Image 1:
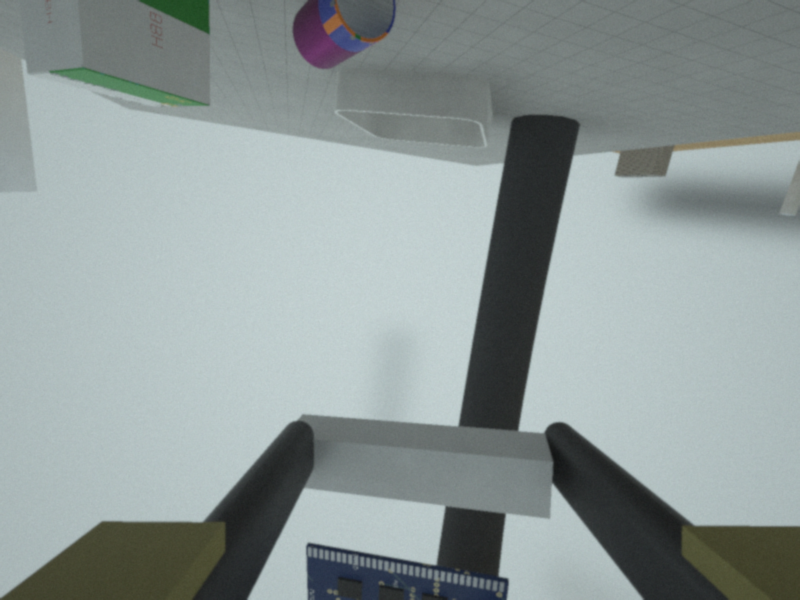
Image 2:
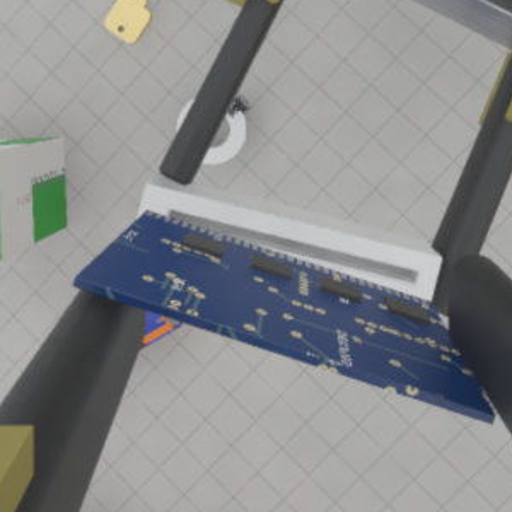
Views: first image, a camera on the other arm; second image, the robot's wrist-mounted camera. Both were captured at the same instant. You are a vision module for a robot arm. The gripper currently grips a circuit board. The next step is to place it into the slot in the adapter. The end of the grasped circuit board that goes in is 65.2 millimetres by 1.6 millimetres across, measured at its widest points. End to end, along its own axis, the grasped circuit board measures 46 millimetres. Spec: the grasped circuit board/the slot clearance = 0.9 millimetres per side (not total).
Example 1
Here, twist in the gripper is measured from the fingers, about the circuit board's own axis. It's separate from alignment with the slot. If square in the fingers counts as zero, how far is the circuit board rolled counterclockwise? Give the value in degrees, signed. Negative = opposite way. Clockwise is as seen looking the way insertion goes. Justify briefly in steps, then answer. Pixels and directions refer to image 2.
Across its leading end, its midline runs from (151, 214) to (424, 302)
Square in the fingers, that would run from (144, 255) to (431, 261)
So it's rolled about 17° clockwise
Answer: -17

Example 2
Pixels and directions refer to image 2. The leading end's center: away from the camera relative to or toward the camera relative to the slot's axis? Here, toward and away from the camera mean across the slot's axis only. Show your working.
Image 2: leading end at (286, 258), slot at (293, 247)
Image 1: leading end at (403, 561), slot at (416, 486)
Let g be the gap along the axis, d the offset away from image 2's camera, and s the offset to the right in image 2
s ≈ -2.1 mm
In image 2 it looks 1.9 mm out along the axis: 0.28 g + 0.96 d + 0.02 s = 1.9
In image 1 it looks 21.3 mm out along the axis: 0.79 g - 0.48 d + 0.38 s = 21.3
Solving: g = 24.8 mm, d = -5.2 mm
Answer: toward

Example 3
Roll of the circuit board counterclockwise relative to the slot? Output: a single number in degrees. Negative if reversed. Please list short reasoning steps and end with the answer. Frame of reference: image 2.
Across its leading end, its midline runs from (151, 214) to (424, 302)
Matched to the slot, that would run from (149, 221) to (426, 296)
So it's rolled about 3° clockwise
Answer: -3

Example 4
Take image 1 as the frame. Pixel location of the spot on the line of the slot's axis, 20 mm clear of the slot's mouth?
(418, 541)

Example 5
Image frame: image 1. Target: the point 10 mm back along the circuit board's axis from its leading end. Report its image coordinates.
(402, 586)

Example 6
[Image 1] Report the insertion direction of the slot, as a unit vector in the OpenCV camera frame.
[-0.04, -0.98, -0.19]

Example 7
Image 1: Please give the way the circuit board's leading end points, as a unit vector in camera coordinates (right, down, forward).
[0.03, -0.97, -0.23]

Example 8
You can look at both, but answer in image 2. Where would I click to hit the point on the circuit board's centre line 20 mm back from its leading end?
(284, 289)

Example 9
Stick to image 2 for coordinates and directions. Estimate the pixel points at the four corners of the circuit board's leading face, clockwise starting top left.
(152, 211), (425, 299), (423, 306), (150, 217)

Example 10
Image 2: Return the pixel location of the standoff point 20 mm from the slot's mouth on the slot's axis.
(299, 271)

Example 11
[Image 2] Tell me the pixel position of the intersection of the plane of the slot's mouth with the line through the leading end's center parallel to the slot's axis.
(281, 230)

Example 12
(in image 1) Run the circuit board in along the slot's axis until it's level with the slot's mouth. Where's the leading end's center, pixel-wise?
(400, 492)

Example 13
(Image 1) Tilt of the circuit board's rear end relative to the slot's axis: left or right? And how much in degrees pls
4° left

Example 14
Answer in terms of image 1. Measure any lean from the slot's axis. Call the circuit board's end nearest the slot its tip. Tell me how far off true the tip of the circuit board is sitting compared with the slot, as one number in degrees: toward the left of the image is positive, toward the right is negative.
-4°

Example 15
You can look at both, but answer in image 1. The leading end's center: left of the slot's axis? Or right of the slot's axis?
left

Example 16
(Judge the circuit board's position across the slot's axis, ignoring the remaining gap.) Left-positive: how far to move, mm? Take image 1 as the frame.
-4.9 mm
